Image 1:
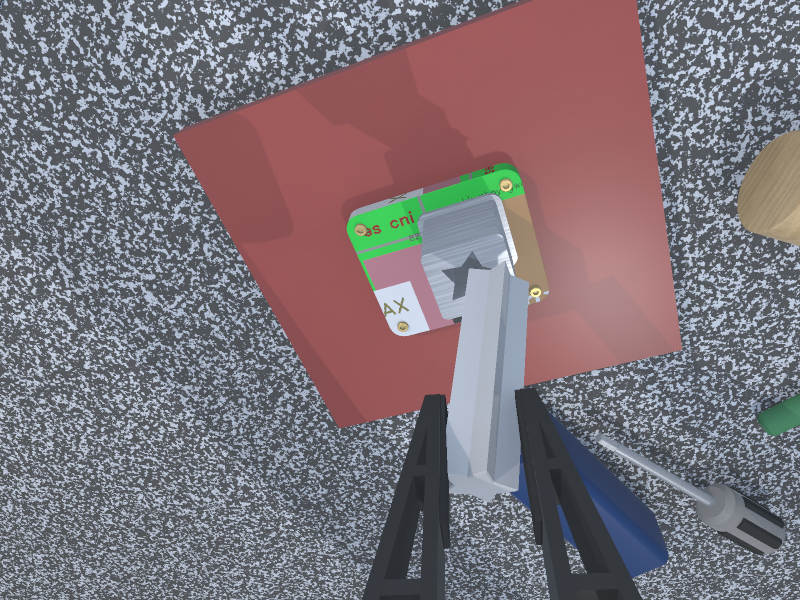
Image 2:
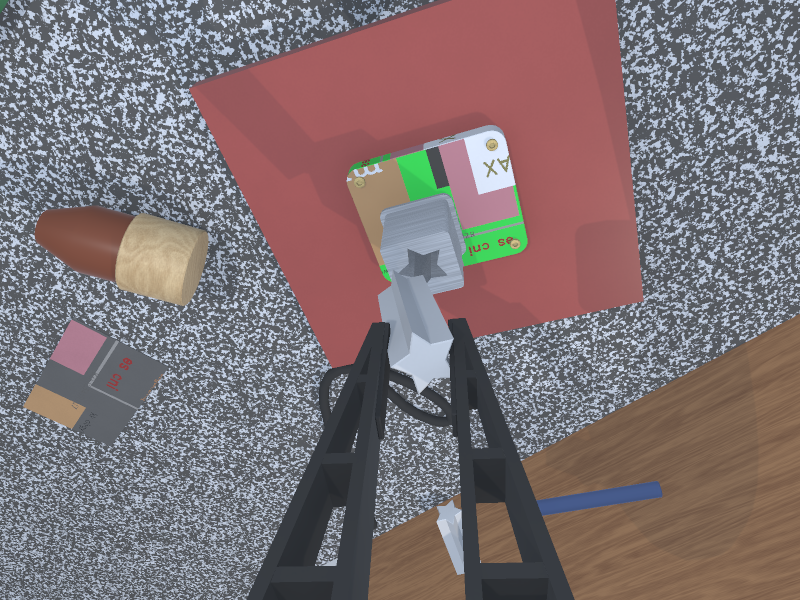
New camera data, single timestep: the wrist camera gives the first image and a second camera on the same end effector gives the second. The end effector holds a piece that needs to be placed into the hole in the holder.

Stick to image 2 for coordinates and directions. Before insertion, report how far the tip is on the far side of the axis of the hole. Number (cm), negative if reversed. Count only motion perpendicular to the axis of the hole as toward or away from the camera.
0.51
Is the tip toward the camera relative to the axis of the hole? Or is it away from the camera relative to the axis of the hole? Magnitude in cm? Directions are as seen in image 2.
away, 0.51 cm
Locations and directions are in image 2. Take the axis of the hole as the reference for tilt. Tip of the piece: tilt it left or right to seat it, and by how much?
Right by 7°
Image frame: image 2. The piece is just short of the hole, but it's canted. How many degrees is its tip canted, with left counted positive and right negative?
+7°
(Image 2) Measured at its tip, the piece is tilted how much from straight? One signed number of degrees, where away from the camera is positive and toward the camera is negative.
+18°
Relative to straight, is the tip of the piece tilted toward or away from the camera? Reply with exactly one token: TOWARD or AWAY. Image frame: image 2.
AWAY
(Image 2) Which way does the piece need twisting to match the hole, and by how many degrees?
Counterclockwise, 12°
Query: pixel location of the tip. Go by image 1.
(496, 280)
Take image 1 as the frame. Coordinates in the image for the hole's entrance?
(471, 278)
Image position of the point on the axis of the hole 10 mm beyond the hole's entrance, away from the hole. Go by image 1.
(472, 295)
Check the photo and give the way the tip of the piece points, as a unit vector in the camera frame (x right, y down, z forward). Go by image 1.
[0.17, -0.76, 0.63]
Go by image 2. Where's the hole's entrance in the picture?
(422, 267)
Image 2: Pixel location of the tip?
(403, 291)
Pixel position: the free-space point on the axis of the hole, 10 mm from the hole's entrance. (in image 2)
(422, 282)
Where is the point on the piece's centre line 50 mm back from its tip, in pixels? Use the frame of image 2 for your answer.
(419, 341)
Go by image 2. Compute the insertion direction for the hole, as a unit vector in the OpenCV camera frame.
[0.03, -0.58, 0.81]
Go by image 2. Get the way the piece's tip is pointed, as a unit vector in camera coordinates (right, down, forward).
[-0.11, -0.31, 0.95]
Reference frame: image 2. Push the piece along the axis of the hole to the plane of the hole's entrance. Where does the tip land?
(404, 277)
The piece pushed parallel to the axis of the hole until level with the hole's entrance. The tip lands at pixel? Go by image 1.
(494, 265)
